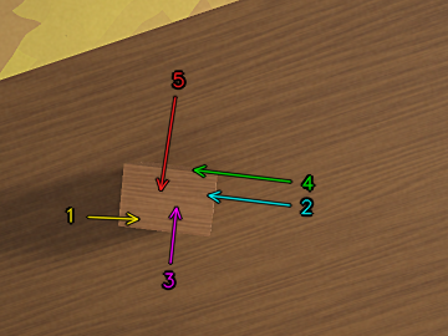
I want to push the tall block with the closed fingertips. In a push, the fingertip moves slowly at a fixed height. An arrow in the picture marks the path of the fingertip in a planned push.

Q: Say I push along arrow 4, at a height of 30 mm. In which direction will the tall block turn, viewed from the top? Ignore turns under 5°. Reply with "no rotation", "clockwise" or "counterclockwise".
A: counterclockwise
